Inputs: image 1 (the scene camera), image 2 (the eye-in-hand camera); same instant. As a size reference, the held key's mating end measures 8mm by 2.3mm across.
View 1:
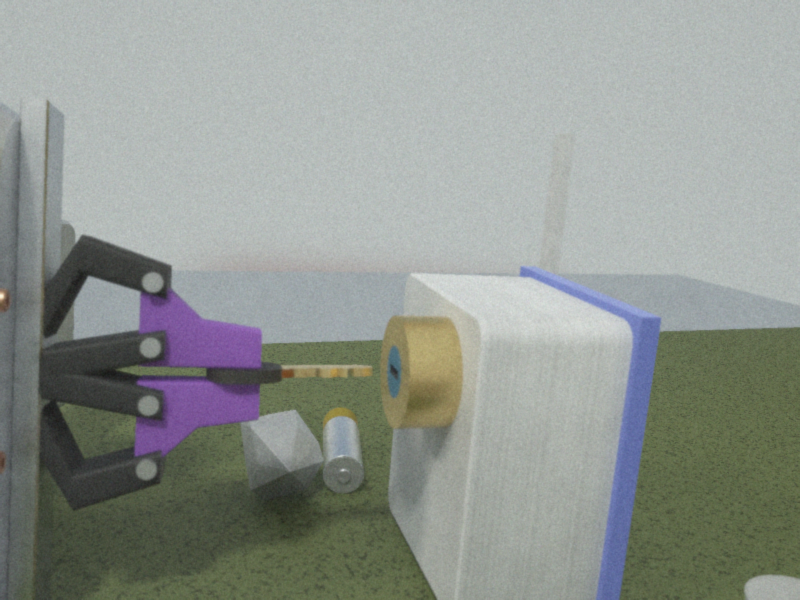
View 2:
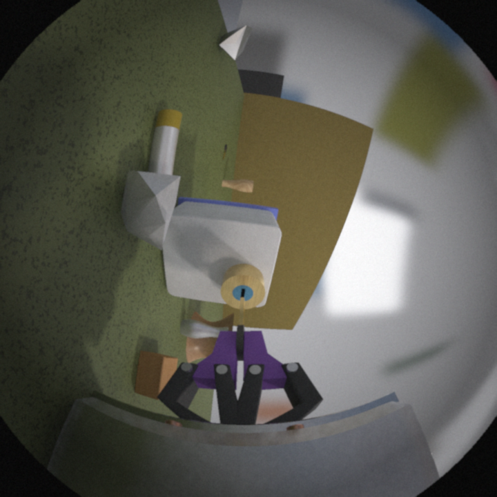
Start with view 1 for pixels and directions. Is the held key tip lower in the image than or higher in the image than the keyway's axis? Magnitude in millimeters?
0 mm
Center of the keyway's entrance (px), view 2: [242, 293]
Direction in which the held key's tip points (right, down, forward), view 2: [0.00, -0.50, 0.87]
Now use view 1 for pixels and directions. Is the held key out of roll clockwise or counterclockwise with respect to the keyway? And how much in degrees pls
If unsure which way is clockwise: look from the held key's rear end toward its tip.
9 deg counterclockwise
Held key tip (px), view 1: [371, 370]
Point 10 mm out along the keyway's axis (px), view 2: [242, 303]
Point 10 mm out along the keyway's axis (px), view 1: [357, 371]
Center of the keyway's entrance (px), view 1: [394, 371]
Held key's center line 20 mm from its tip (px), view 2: [241, 323]
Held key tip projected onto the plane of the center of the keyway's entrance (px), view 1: [393, 370]
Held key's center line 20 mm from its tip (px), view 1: [296, 371]
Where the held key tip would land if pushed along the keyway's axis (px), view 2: [243, 292]
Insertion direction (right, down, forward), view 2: [0.00, -0.43, 0.90]
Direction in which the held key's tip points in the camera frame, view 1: [0.94, 0.02, 0.34]
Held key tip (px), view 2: [242, 298]
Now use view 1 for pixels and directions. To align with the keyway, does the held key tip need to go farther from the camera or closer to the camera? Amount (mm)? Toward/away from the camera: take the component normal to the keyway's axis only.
1 mm closer
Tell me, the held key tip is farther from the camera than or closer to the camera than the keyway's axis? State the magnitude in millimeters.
1 mm farther
